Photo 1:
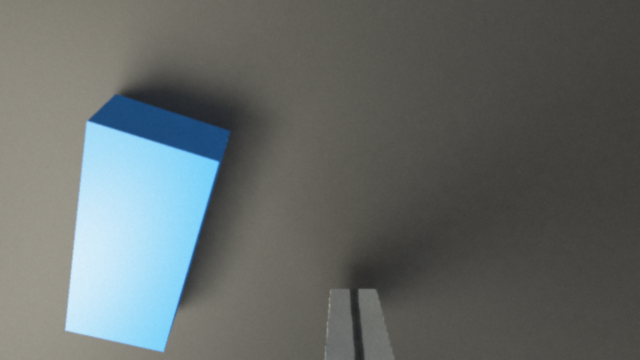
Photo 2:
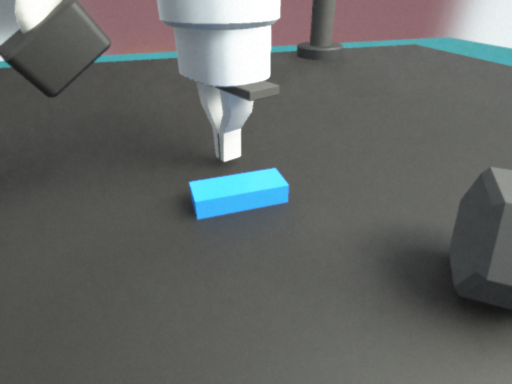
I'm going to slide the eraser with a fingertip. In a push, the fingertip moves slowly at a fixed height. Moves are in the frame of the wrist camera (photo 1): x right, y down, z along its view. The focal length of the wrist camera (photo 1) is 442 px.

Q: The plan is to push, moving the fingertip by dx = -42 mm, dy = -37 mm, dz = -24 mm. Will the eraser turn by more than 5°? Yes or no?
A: Yes

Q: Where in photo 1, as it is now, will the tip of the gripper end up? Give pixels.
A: [157, 166]

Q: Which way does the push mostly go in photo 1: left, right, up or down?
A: left

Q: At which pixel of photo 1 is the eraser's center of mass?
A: [142, 237]
